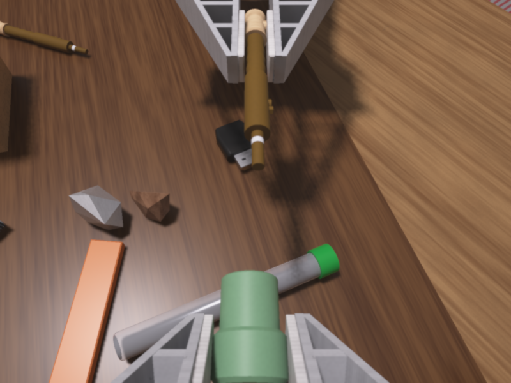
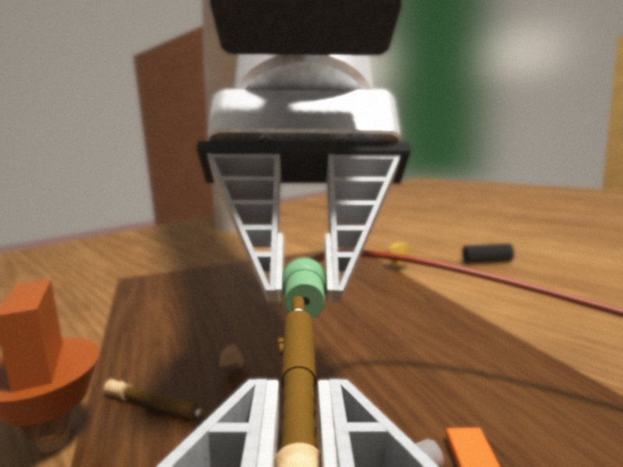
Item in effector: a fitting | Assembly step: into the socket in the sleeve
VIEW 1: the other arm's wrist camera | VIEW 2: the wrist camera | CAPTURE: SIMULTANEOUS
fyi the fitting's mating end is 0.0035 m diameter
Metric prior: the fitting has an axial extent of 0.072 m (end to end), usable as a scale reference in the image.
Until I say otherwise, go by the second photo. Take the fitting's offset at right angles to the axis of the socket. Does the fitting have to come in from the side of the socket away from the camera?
No
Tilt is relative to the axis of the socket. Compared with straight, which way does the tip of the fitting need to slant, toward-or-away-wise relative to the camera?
Away from the camera
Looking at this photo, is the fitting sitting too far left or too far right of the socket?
It's sitting too far left.
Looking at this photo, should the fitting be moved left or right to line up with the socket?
It should be moved right.
